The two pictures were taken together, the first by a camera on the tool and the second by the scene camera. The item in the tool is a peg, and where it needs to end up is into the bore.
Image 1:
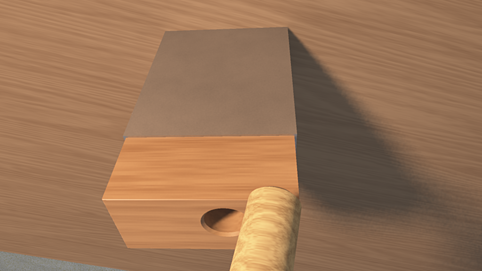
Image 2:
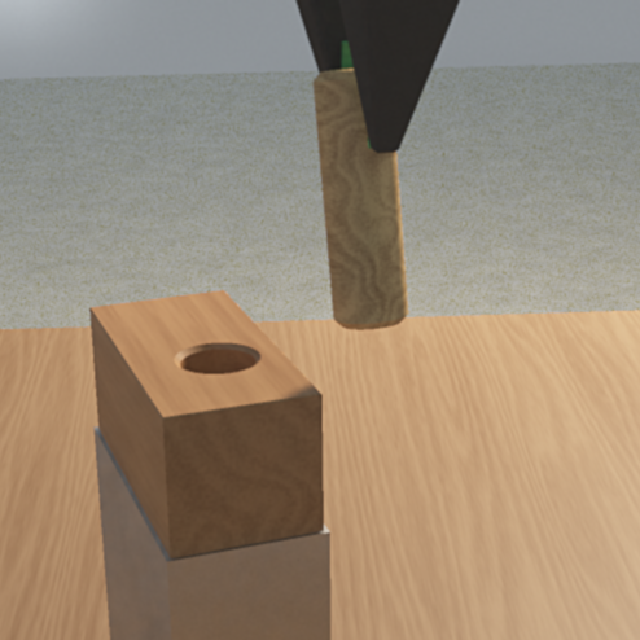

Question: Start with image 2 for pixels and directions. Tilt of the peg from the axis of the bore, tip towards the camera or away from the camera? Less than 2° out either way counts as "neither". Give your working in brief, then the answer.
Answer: If it were straight, the peg would be seen about 70° from end-on
It's seen about 79° from end-on
Its rear end leans 79 - 70 = 9° away from the camera, so its tip points towards the camera
Answer: towards
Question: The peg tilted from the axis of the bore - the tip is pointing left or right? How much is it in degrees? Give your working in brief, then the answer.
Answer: Tip at [371, 323]
50 mm back along its center line: [355, 127]
If it were straight, that would be at [372, 131]
The difference has a component of 14.9 px left
At about 4.05 px/mm, that's 14.9 / 4.05 = 3.7 mm
Its rear end leans asin(3.7 / 50) = 4° that way, so its tip points right
Answer: 4° right
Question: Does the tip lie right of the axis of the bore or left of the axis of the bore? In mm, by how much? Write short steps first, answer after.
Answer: Tip at [371, 323], bore at [217, 358]
Gap along the axis ≈ 12.7 mm
Pushed straight in, it lands at [371, 369]
Its miss has a component of 153.4 px right
Scale that way ≈ 3.79 px/mm
Offset = 153.4 / 3.79 = 40.5 mm
Answer: 40.5 mm right
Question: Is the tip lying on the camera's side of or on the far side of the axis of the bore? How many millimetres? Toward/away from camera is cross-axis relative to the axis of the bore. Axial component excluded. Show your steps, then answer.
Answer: Image 2: tip at [371, 323], bore at [217, 358]
Image 1: tip at [275, 199], bore at [225, 223]
Let g be the gap along the axis, d the offset away from image 2's camera, and s the offset to the right in image 2
s ≈ 40.5 mm
In image 2 it looks 7.3 mm out along the axis: 0.93 g + 0.37 d - 0.02 s = 7.3
In image 1 it looks 17.3 mm across the axis (right is positive): -0.98 d + 0.18 s = 17.3
Solving: g = 12.8 mm, d = -10.2 mm
Answer: 10.2 mm to the camera's side
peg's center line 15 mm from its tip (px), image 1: [268, 235]
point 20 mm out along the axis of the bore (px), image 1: [221, 263]
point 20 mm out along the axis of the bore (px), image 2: [214, 287]
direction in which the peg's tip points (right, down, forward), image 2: [0.09, 0.97, 0.23]
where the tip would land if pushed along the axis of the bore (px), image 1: [274, 172]
